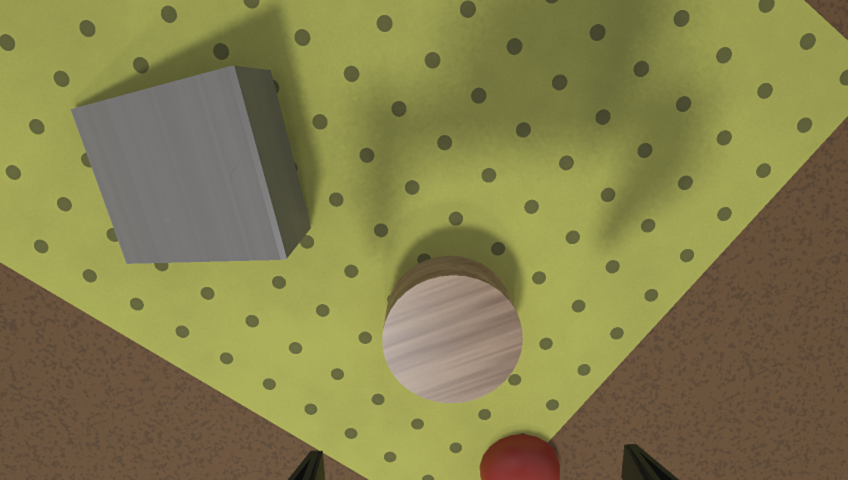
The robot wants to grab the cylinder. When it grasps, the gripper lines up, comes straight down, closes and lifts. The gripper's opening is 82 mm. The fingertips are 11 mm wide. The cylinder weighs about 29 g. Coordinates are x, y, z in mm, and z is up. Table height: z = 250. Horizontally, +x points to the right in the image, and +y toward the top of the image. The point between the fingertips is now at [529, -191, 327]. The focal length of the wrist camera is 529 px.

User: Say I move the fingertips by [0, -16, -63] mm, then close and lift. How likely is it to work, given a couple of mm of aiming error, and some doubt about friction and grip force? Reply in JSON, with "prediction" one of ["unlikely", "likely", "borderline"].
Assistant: {"prediction": "unlikely"}

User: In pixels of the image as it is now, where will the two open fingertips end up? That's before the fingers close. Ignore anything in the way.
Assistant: [353, 393] and [559, 388]

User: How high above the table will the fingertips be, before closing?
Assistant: 14 mm
